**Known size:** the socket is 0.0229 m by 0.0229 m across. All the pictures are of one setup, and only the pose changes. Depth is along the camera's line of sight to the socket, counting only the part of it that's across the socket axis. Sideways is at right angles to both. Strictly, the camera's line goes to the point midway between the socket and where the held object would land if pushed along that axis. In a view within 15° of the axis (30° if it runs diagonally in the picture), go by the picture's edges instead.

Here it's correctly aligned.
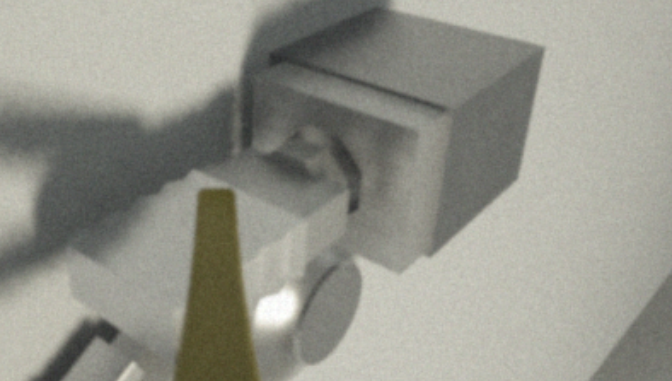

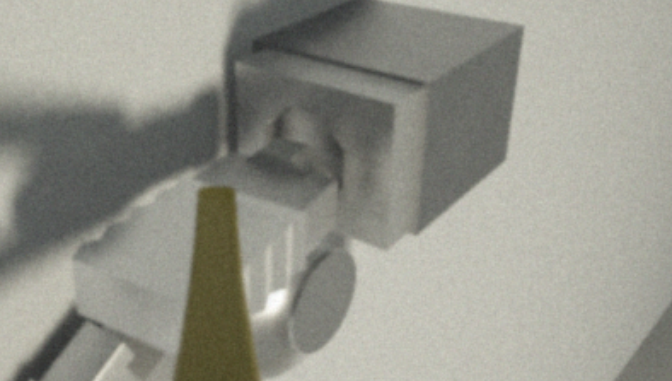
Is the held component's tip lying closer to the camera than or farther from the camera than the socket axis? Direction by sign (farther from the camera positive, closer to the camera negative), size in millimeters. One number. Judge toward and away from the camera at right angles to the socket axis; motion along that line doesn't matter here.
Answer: 2
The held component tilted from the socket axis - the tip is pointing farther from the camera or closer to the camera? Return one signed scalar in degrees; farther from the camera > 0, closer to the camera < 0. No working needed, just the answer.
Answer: 7
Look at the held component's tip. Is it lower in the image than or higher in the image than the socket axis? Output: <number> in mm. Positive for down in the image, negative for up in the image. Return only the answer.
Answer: 3
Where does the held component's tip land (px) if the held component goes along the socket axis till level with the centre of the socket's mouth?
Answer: (304, 171)
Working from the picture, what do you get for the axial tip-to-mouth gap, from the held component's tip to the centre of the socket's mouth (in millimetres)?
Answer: 4
